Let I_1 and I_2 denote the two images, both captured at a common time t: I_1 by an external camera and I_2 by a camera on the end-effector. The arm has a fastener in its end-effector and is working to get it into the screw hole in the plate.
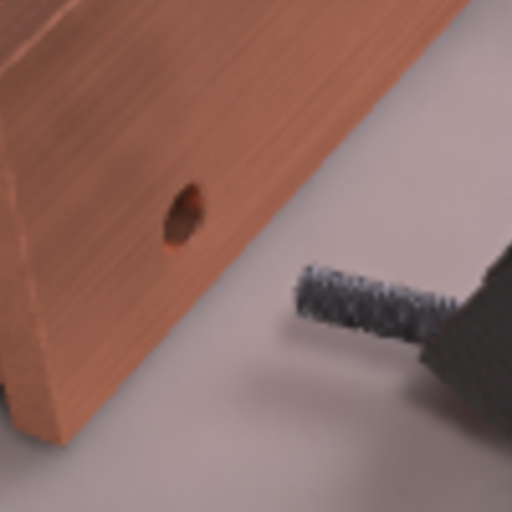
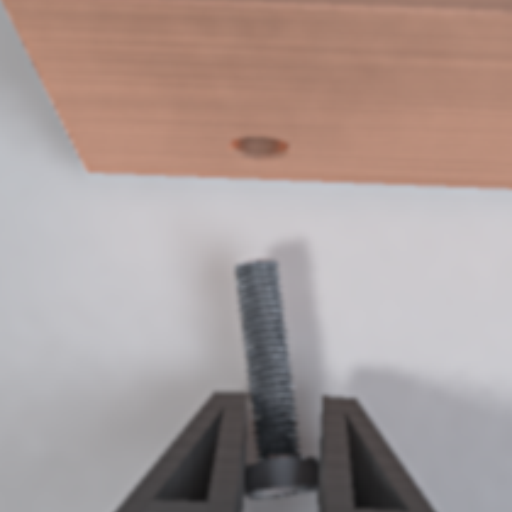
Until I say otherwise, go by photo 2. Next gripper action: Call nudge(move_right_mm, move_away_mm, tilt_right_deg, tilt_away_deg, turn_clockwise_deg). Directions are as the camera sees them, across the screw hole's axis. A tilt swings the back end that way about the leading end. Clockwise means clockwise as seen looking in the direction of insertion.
nudge(-0.3, -4.4, -9, 0, 0)
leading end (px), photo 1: (303, 290)
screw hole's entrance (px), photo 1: (186, 218)
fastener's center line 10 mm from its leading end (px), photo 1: (391, 311)
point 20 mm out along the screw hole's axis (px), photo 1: (346, 279)
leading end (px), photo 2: (256, 264)
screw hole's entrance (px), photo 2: (259, 148)
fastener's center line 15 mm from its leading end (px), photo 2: (270, 380)
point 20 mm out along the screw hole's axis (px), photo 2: (252, 300)
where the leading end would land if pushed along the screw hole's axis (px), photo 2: (261, 160)
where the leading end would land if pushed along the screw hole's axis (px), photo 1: (191, 247)
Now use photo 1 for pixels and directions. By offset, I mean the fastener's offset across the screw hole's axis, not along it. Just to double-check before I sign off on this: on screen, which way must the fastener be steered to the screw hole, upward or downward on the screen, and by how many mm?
Upward, 3 mm
